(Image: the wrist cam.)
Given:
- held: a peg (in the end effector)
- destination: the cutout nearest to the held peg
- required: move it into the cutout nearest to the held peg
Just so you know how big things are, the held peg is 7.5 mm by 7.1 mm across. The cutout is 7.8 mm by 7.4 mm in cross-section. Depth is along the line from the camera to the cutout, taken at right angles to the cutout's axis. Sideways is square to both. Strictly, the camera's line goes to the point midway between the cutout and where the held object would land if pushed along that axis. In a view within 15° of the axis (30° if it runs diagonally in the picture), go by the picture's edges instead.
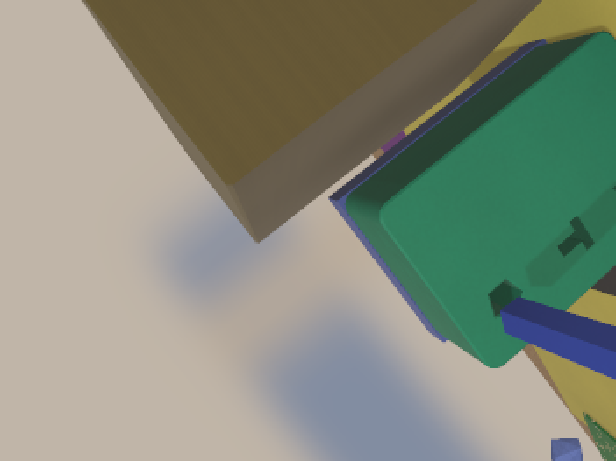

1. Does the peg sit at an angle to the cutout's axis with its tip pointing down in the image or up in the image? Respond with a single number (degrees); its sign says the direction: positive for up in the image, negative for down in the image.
-3

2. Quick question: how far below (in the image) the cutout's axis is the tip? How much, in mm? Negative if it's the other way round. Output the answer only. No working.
2.3

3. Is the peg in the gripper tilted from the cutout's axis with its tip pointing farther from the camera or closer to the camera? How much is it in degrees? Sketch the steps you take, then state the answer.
If it were straight, the peg would be seen about 29° from end-on
It's seen about 26° from end-on
Its rear end leans 29 - 26 = 3° closer to the camera, so its tip points farther from the camera
So: farther, 3°

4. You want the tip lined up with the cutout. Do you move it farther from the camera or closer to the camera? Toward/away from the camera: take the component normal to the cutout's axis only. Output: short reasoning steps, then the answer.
Tip at (516, 316), cutout at (506, 299)
Gap along the axis ≈ 8.2 mm
Pushed straight in, it lands at (499, 308)
Its miss has a component of 3.1 px closer to the camera
Scale that way ≈ 4.3 px/mm
Offset = 3.1 / 4.3 = 0.7 mm
So: farther

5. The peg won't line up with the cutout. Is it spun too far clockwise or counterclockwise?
It's spun 5° too far clockwise.

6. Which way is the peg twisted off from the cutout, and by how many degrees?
Clockwise, 5°

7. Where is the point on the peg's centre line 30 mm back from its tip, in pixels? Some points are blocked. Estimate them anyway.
(592, 343)

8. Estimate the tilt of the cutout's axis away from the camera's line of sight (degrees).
28°

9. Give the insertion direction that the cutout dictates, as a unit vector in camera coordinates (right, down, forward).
[-0.23, -0.08, 0.97]

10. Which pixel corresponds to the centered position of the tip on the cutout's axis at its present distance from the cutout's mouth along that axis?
(524, 307)
